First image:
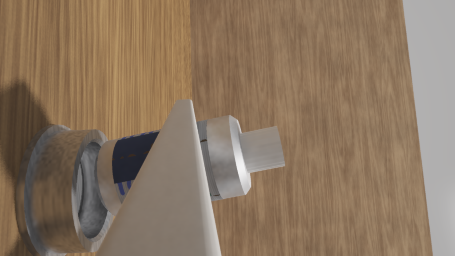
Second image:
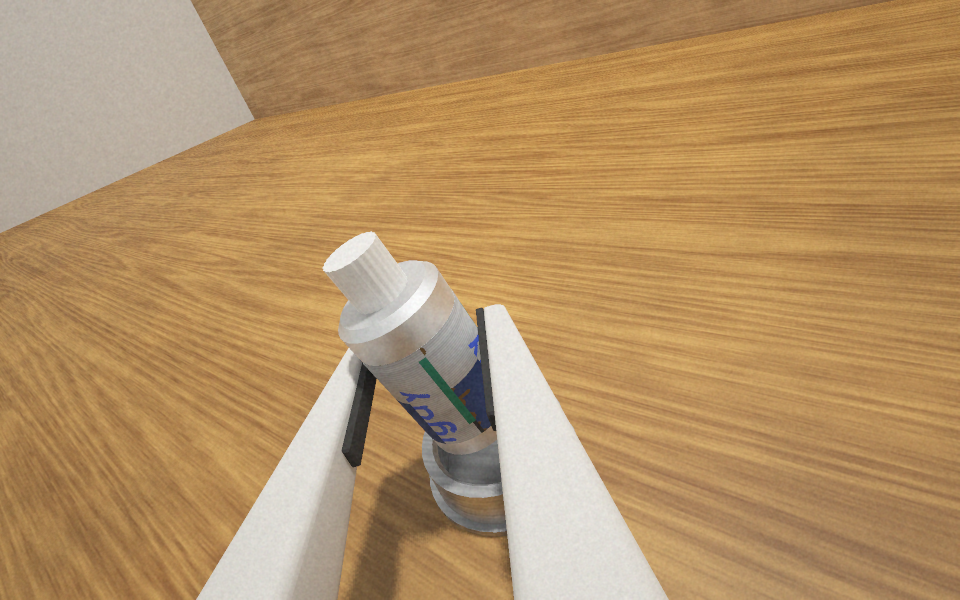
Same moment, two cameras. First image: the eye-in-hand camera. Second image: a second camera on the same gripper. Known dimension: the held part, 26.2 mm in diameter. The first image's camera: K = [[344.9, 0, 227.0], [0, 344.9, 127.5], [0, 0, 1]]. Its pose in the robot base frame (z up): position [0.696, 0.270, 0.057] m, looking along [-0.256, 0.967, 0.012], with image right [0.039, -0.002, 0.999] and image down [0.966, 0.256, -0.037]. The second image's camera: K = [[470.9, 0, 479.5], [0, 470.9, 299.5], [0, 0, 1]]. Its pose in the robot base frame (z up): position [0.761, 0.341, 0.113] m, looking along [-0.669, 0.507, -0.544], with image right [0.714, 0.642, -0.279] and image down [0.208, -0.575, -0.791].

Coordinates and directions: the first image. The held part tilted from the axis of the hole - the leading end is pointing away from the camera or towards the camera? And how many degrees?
8° away

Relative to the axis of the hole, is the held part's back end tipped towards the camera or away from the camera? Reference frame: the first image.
Towards

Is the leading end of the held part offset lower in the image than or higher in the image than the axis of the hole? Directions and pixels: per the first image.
Higher
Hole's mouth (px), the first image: (97, 188)
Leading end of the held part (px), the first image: (111, 179)
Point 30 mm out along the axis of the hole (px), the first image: (187, 185)
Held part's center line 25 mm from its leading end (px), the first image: (182, 165)
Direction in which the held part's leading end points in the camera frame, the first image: [-0.97, 0.20, 0.10]
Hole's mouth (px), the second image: (491, 429)
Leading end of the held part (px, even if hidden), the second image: (478, 415)
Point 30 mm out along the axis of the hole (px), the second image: (457, 348)
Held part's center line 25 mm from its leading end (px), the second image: (430, 354)
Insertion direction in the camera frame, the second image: [0.28, 0.79, 0.54]
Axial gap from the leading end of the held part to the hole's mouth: 0.0044 m
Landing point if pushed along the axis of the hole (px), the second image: (483, 425)
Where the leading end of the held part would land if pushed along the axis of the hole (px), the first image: (98, 180)
